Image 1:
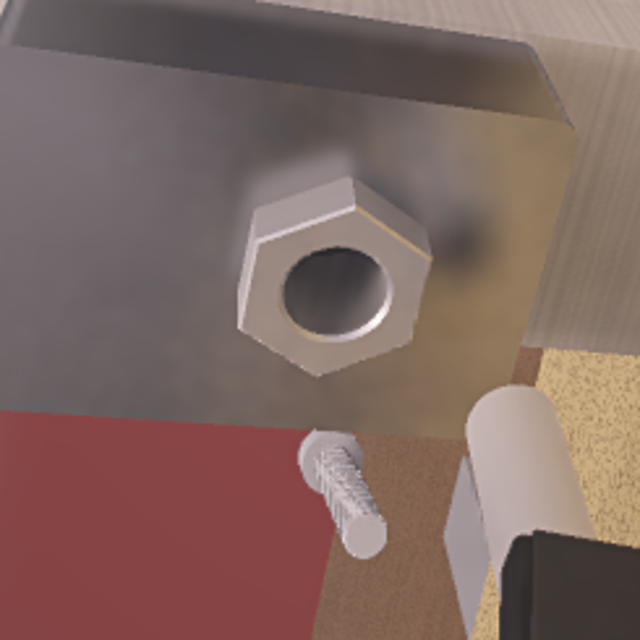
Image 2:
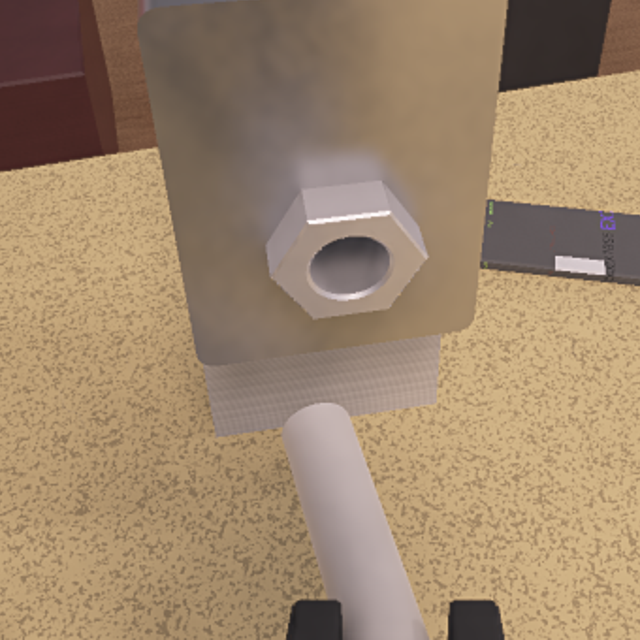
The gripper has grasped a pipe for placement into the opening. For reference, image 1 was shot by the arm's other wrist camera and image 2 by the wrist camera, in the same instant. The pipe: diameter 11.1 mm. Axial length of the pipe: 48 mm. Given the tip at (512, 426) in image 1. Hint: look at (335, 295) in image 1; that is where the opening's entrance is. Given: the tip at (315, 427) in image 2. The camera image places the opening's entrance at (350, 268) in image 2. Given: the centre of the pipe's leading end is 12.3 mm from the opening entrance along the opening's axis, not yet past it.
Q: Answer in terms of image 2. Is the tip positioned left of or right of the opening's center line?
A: Left

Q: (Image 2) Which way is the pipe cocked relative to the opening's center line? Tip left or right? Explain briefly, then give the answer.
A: Tip at (315, 427)
30 mm back along its center line: (370, 596)
If it were straight, that would be at (345, 610)
The difference has a component of 27.3 px right
At about 7.47 px/mm, that's 27.3 / 7.47 = 3.7 mm
Its tail end leans asin(3.7 / 30) = 7° that way, so its tip points left
Answer: Left

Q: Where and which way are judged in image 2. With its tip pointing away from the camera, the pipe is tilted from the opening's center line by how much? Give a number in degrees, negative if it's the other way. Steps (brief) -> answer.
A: Tip at (315, 427)
30 mm back along its center line: (370, 596)
If it were straight, that would be at (345, 610)
The difference has a component of 6.0 px towards the camera
At about 3.47 px/mm, that's 6.0 / 3.47 = 1.7 mm
Its tail end leans asin(1.7 / 30) = 3° that way, so its tip points away from the camera
Answer: 3

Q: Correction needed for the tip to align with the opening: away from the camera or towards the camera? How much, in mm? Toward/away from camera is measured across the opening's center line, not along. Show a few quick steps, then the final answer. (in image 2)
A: Image 2: tip at (315, 427), opening at (350, 268)
Image 1: tip at (512, 426), opening at (335, 295)
Let g be the gap along the axis, d the offset away from image 2's camera, and s the offset to the right in image 2
s ≈ -10.0 mm
In image 2 it looks 23.2 mm out along the axis: 0.72 g + 0.69 d + 0.03 s = 23.2
In image 1 it looks 18.9 mm across the axis (right is positive): 0.98 d + 0.19 s = 18.9
Solving: g = 12.3 mm, d = 21.2 mm
Answer: 21.2 mm towards

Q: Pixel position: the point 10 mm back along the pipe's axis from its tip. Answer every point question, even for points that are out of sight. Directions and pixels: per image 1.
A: (525, 475)

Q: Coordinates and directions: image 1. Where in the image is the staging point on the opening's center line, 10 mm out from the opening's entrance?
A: (341, 344)

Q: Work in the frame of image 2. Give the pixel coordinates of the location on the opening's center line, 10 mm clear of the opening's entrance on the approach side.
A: (361, 316)

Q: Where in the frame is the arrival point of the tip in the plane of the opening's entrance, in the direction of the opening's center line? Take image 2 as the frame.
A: (306, 367)

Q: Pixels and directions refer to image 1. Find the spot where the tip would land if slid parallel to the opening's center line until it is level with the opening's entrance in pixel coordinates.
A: (494, 363)
